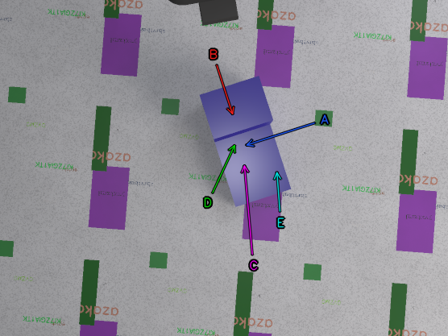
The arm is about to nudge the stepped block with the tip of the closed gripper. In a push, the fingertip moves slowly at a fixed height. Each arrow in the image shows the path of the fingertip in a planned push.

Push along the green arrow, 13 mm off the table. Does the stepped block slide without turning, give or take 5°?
No
